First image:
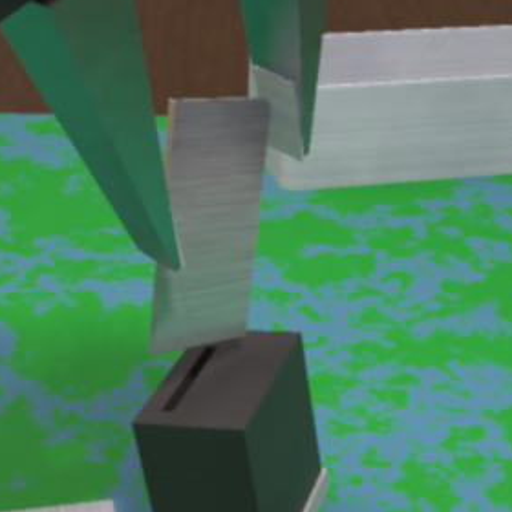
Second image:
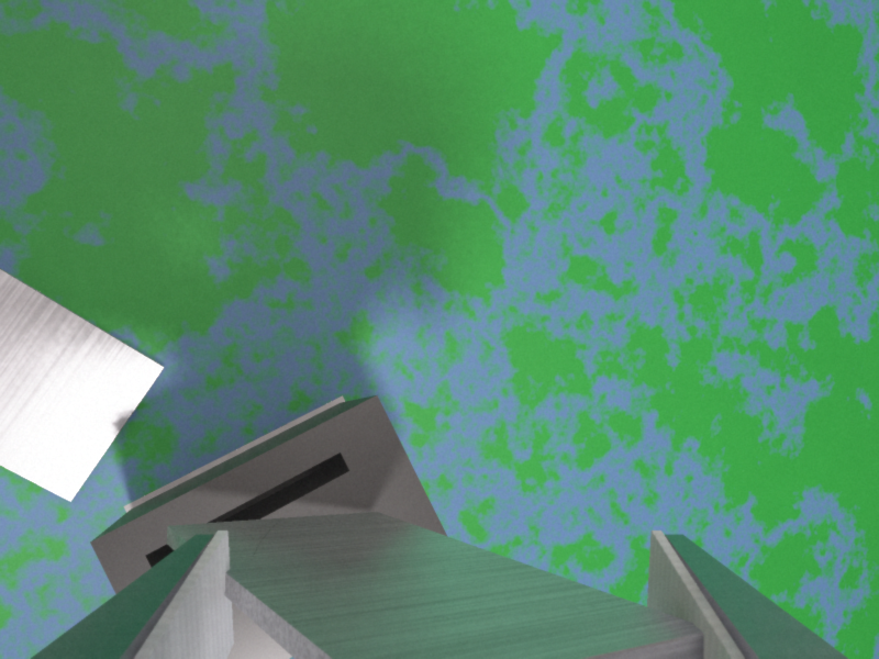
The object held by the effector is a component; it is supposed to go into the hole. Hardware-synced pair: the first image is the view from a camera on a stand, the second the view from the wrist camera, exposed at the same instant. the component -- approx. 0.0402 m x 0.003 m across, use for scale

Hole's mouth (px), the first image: (190, 377)
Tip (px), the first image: (198, 344)
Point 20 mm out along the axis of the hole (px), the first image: (179, 325)
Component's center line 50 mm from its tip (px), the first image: (212, 197)
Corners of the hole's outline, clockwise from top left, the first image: (206, 346), (218, 346), (172, 411), (160, 411)
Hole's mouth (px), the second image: (251, 511)
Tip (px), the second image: (279, 526)
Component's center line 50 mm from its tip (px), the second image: (411, 593)
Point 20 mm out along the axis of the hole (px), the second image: (253, 524)
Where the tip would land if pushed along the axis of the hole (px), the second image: (276, 518)
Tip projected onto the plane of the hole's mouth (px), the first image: (204, 372)
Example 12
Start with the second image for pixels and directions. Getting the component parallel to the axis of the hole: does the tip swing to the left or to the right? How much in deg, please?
Right, 17 deg
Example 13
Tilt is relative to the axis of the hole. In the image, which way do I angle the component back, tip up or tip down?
Tip down
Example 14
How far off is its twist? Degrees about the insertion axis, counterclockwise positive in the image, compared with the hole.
-28
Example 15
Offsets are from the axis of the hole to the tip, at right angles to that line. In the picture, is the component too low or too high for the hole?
It's too low in the picture.
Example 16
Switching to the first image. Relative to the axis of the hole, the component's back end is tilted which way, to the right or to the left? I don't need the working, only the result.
Right
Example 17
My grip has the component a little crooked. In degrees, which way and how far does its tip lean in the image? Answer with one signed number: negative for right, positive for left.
16°
